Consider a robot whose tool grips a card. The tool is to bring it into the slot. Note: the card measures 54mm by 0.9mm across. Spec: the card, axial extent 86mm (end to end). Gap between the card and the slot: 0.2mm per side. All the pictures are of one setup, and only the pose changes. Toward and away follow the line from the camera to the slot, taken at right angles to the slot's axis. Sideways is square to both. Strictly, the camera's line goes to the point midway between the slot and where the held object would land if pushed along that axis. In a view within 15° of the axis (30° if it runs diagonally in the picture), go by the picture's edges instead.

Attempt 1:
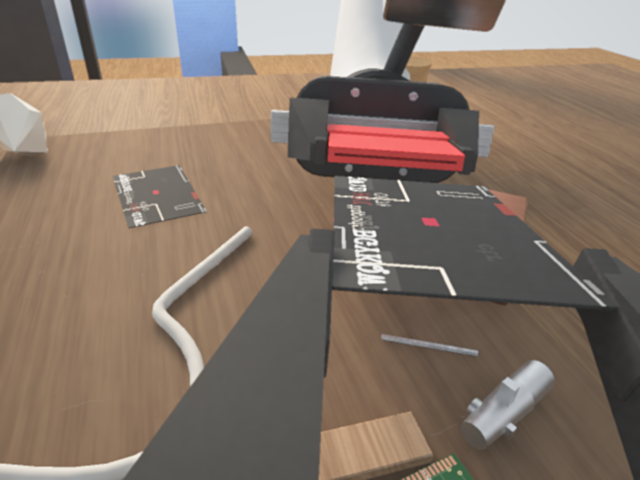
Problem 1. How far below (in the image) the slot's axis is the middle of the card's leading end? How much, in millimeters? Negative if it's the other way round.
0.0
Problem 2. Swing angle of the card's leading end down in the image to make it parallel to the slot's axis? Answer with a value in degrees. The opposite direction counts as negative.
0
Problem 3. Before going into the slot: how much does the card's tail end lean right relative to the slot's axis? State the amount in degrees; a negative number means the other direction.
0
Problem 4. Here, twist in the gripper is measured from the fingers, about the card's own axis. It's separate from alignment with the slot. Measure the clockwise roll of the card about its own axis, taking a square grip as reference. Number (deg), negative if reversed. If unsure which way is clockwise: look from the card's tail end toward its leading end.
0
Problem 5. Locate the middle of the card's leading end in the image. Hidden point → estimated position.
[409, 182]
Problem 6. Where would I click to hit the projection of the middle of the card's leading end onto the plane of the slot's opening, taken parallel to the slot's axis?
[395, 158]
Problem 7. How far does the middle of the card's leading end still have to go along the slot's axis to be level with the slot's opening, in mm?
Unclear when looking along the axis: about 26 to 49 mm. A look from the side would help.

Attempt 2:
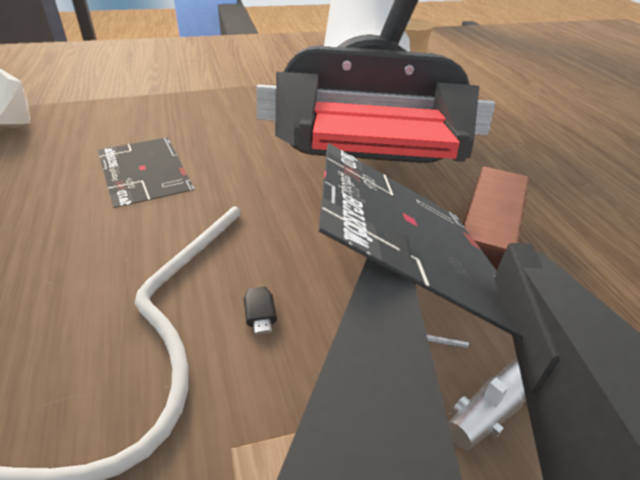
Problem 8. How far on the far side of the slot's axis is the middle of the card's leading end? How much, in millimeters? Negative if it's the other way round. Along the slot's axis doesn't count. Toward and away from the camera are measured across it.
4.8
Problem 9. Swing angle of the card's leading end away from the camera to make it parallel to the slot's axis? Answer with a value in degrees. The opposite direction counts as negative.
-5
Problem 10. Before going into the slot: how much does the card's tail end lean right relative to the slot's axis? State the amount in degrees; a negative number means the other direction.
2
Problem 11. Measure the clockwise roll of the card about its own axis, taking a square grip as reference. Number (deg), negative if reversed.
26
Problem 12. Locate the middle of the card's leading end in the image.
[393, 181]
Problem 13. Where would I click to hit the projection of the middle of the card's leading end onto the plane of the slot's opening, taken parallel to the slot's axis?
[386, 156]
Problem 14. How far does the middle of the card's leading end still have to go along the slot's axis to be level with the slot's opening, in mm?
29.9 mm

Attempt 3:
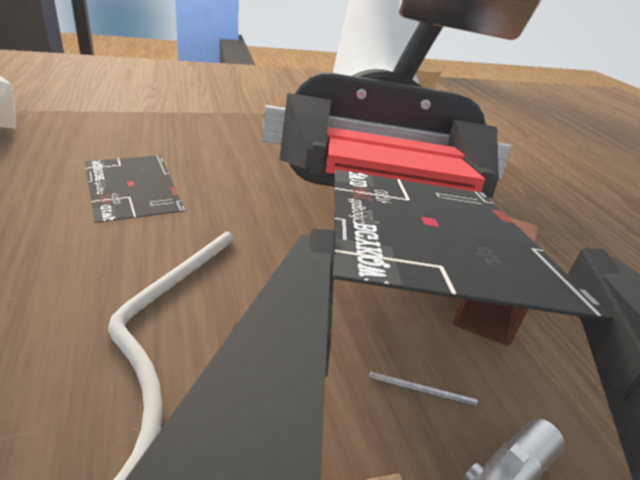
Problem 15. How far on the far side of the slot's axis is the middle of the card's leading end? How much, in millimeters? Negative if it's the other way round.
0.0
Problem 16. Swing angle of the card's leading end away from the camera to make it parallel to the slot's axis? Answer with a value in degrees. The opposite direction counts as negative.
0
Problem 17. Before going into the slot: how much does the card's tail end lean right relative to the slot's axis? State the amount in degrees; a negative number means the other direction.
0
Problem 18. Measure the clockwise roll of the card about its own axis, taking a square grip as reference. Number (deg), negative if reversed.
5
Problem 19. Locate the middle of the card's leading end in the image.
[408, 182]
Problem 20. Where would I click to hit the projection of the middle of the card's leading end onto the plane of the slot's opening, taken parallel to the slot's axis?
[405, 175]
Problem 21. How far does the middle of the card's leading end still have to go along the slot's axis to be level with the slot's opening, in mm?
10.0 mm

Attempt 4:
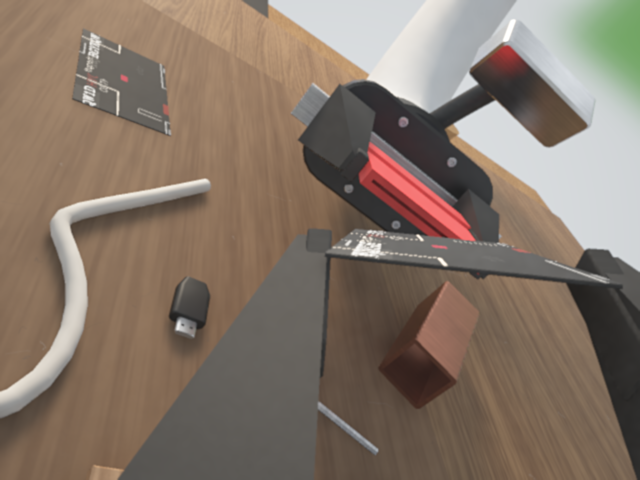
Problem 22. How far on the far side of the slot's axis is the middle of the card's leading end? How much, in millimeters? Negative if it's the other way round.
2.4
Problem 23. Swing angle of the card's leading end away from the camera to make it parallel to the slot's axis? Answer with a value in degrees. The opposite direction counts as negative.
-18
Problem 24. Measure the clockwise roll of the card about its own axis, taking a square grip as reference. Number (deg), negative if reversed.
1
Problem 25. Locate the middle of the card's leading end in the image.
[428, 237]
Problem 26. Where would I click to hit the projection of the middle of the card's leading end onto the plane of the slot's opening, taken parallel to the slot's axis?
[425, 231]
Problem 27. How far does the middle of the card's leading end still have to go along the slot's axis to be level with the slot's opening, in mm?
6.3 mm

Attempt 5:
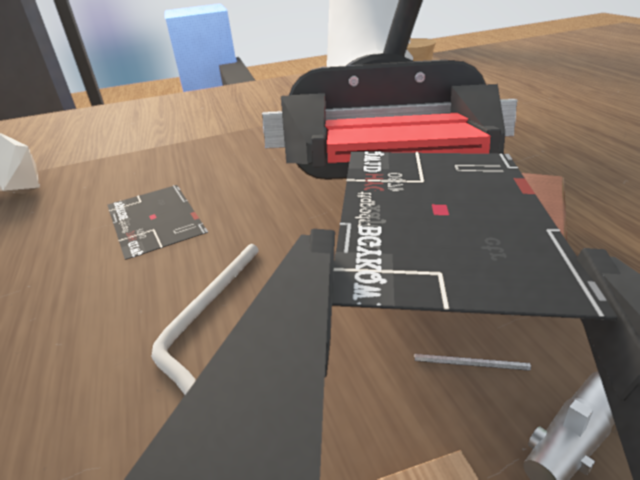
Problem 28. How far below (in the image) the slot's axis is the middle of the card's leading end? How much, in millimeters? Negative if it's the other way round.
-0.7
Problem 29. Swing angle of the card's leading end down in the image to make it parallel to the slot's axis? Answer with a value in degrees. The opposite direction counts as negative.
9
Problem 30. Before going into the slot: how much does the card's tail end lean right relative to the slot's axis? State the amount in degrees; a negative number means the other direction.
-4
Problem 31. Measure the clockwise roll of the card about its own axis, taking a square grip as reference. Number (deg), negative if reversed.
-5
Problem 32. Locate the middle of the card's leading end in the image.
[428, 153]
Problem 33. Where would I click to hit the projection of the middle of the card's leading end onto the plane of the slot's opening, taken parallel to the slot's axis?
[422, 147]
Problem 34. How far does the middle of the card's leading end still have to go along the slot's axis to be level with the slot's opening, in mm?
Unclear when looking along the axis: about 0 to 18 mm. A look from the side would help.

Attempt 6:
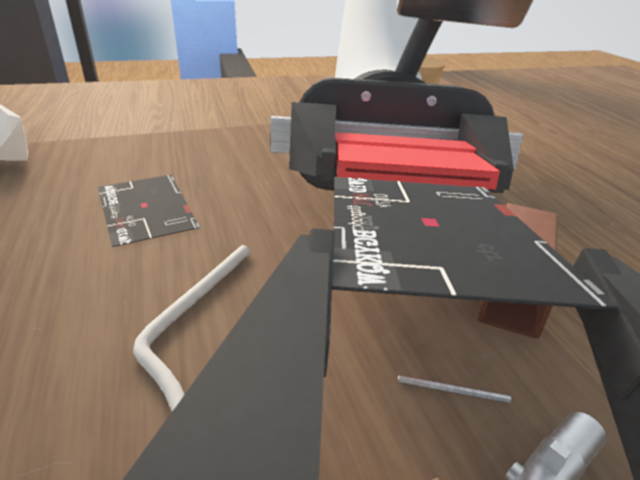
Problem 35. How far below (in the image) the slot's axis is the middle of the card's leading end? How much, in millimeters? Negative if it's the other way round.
1.3
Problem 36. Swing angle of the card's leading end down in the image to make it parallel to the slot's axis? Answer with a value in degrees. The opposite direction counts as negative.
0
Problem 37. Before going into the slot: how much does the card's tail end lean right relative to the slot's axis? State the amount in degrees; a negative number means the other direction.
0
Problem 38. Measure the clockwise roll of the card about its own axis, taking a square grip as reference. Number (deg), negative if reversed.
0
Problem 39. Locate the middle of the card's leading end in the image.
[409, 183]
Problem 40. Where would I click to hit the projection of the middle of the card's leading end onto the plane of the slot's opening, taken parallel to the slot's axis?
[406, 177]
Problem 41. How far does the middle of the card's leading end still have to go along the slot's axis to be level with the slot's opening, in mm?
7.9 mm

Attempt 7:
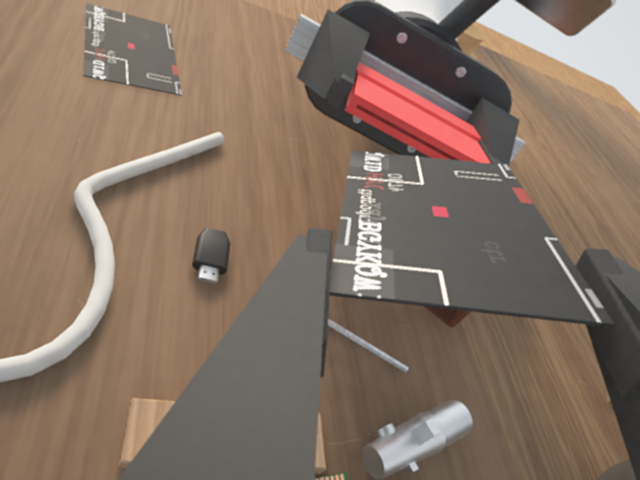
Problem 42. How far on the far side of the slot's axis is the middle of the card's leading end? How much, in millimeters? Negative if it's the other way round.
3.3
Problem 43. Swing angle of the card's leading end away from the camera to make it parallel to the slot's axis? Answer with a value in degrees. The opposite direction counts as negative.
0
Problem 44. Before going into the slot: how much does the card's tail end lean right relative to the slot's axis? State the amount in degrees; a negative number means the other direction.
0
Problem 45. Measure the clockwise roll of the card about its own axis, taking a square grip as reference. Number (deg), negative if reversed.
0
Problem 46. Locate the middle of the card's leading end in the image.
[428, 158]
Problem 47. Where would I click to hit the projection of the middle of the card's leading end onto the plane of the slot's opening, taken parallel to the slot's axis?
[425, 148]
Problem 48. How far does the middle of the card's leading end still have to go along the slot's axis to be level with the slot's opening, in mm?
10.7 mm

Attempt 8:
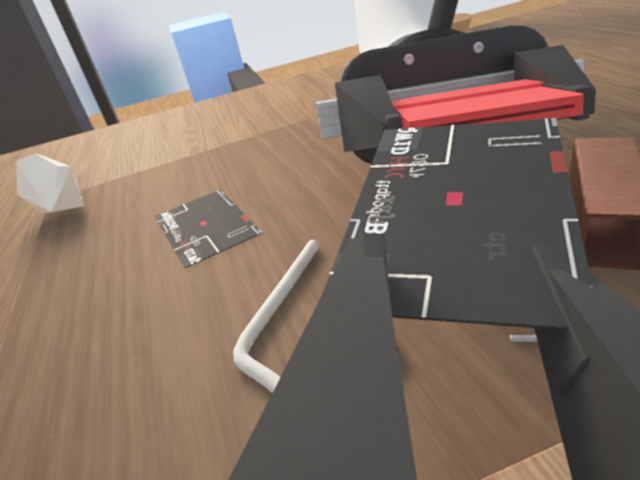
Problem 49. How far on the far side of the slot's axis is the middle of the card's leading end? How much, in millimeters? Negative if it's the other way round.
-11.4
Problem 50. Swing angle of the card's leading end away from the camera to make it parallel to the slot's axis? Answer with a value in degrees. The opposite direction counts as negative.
-6
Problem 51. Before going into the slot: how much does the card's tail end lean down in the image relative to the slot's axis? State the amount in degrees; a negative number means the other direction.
22
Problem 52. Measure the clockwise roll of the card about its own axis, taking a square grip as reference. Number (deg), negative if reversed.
-15
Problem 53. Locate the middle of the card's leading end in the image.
[465, 125]
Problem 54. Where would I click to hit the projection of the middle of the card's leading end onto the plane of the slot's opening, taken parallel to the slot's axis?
[457, 120]
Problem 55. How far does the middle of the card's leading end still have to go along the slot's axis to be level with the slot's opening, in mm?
10.9 mm
